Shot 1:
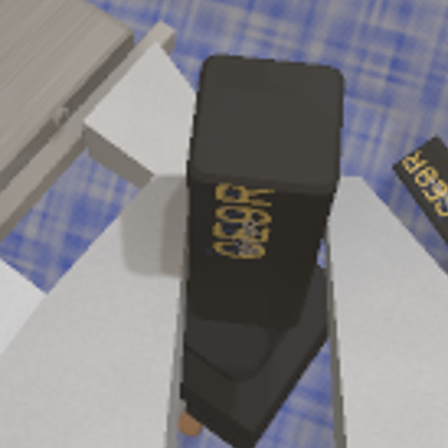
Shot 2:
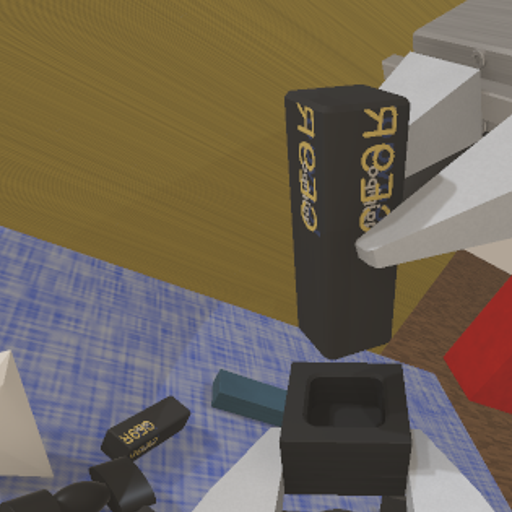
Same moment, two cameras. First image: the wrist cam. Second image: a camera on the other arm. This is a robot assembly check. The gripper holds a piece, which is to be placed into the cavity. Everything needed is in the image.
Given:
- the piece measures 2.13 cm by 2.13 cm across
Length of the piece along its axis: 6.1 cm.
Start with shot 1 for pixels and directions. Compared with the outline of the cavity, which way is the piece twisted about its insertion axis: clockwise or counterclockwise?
It's twisted counterclockwise.
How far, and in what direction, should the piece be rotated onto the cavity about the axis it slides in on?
29 degrees clockwise
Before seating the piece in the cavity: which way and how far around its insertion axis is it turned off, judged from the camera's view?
counterclockwise 29°
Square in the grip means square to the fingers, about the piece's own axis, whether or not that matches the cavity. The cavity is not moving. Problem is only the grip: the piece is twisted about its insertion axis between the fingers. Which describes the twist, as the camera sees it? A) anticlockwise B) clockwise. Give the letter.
B
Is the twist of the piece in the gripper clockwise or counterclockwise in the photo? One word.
clockwise
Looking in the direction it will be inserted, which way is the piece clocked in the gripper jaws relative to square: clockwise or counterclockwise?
Clockwise
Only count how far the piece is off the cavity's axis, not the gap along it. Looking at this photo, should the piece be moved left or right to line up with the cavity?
It should be moved left.
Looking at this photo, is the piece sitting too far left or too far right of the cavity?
It's sitting too far right.
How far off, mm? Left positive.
-3.0 mm
